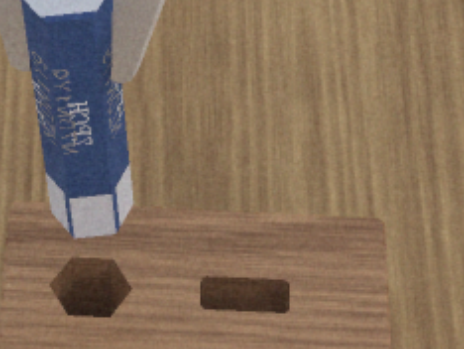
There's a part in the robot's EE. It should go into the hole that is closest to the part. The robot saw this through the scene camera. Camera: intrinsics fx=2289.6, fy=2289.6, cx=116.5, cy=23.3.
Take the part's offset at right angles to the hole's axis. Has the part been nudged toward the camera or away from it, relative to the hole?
Away from it
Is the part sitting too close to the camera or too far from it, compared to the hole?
Too far
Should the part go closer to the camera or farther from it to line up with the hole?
Closer
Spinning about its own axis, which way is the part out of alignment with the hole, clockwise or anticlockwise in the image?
It's out anticlockwise.
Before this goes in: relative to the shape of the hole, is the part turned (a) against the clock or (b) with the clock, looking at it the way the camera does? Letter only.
a
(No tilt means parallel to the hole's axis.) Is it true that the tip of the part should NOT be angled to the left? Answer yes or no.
no
